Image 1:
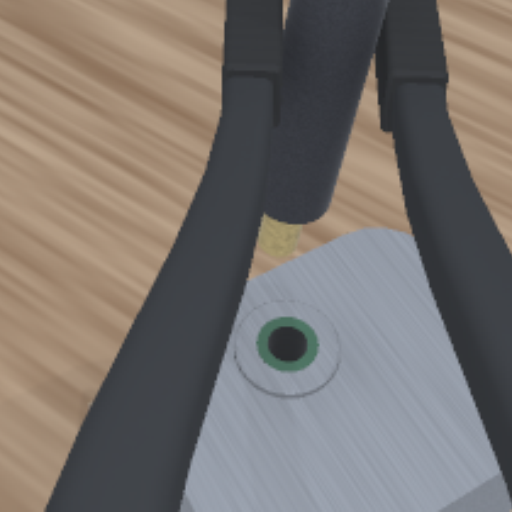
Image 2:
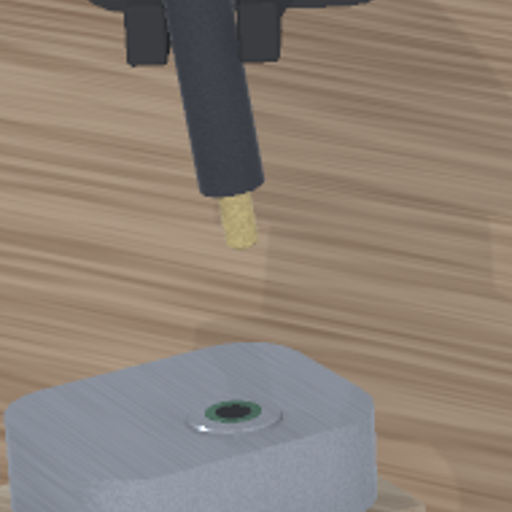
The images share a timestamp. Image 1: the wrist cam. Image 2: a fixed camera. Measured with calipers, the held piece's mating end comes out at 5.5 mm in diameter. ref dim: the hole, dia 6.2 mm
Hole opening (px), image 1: (287, 344)
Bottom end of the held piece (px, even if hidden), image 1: (276, 244)
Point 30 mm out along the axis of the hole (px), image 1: (298, 218)
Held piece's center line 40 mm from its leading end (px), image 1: (332, 26)
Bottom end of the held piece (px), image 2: (243, 245)
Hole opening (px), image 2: (233, 411)
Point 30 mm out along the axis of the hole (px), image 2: (224, 244)
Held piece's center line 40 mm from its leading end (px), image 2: (201, 20)
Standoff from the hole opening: 28.5 mm
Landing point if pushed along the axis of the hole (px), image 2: (251, 403)
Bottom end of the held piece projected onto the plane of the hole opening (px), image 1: (268, 363)
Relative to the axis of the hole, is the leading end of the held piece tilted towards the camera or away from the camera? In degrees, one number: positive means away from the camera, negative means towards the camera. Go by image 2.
+1
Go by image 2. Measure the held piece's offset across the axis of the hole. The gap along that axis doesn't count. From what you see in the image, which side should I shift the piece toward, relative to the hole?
The left
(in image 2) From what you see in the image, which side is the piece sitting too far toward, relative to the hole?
The right
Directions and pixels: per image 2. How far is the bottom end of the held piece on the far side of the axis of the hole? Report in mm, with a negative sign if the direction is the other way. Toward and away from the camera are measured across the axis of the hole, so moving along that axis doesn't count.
+3.2
